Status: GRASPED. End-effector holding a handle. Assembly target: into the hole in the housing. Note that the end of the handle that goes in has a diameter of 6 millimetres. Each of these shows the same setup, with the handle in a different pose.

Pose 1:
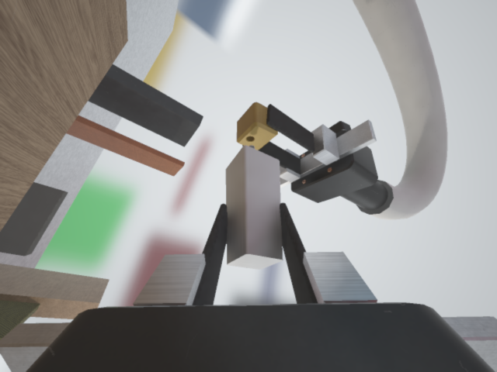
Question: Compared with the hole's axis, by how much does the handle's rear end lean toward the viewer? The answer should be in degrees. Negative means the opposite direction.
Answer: 13
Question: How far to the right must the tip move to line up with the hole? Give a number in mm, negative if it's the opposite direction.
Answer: -1
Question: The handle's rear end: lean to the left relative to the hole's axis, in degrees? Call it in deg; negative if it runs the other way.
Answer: 0
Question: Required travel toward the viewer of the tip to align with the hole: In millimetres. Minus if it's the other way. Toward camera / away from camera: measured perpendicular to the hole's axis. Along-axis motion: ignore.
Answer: 1
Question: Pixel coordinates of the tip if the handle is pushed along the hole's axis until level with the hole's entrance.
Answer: [251, 139]

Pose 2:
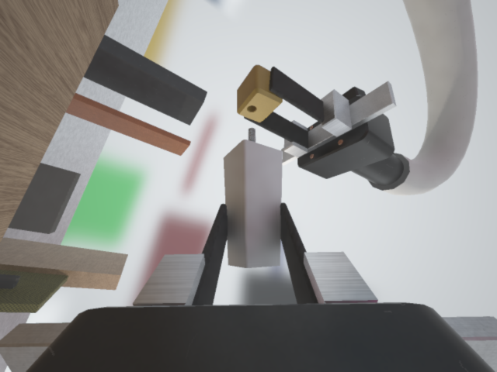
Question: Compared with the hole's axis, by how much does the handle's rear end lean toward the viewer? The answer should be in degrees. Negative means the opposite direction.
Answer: 0
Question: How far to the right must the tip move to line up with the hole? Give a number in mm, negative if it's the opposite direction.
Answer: 0
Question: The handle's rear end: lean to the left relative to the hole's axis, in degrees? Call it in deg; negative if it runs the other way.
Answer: 0
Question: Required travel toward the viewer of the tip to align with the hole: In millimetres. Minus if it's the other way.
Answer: 0
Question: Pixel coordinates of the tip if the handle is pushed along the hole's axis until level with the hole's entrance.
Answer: [251, 109]

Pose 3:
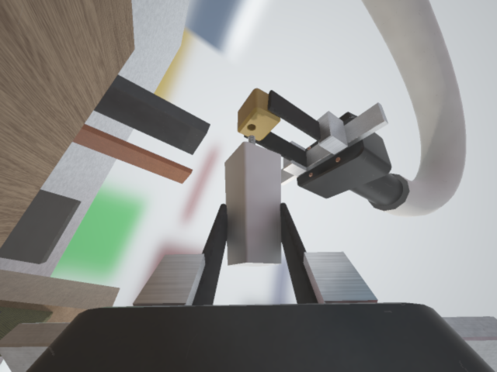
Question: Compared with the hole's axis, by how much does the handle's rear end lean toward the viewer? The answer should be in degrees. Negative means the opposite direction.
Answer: 0
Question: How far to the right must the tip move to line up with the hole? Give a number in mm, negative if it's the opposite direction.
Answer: 0
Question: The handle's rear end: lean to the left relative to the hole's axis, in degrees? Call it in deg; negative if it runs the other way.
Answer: 0
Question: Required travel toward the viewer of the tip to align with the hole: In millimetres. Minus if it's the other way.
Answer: 0
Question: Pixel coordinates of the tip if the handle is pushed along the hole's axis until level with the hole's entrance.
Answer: [251, 127]
